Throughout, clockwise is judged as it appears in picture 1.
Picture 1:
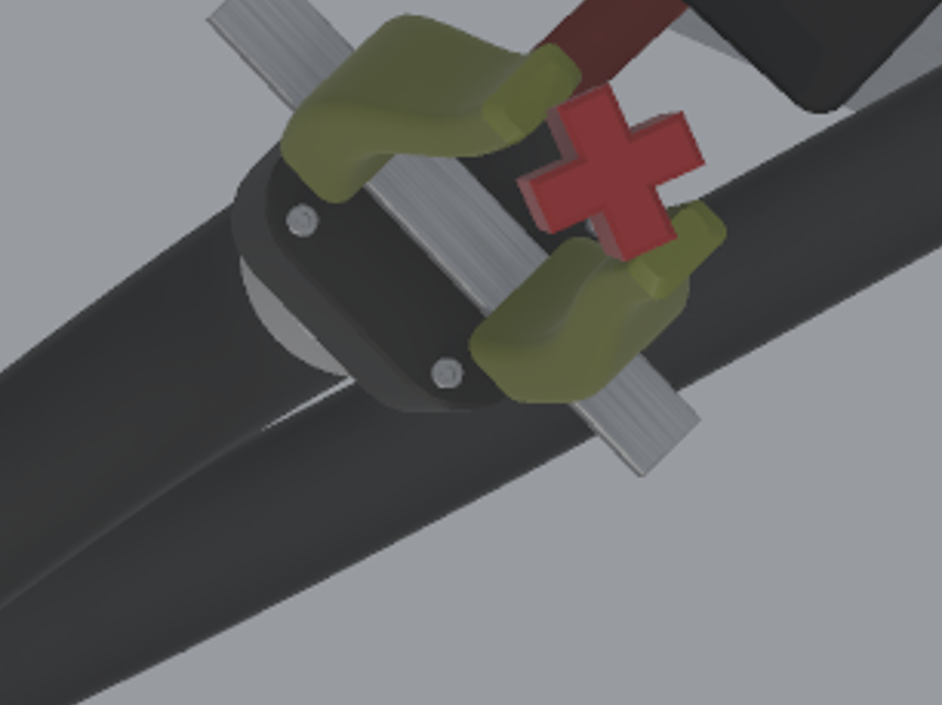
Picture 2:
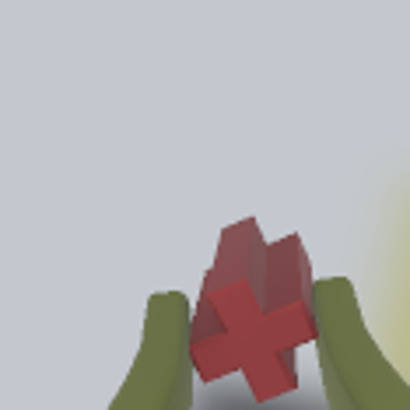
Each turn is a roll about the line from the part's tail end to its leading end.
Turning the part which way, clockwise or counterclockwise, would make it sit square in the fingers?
Counterclockwise
